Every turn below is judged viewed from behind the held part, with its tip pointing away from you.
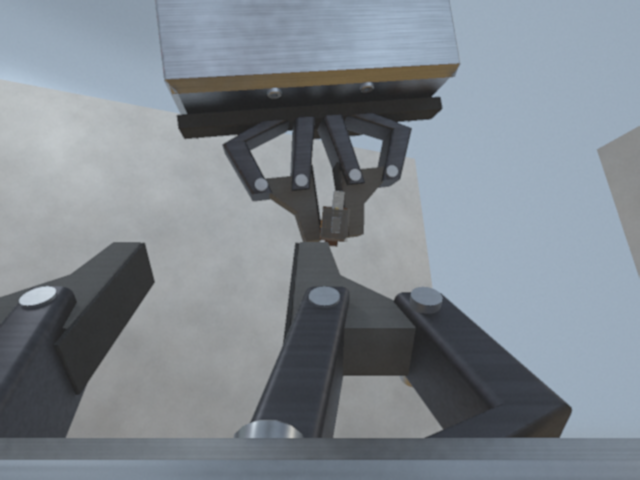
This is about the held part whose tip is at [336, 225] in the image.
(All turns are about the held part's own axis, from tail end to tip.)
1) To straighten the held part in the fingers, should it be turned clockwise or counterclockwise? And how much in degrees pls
Clockwise, 12°

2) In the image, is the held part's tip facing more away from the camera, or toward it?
Toward
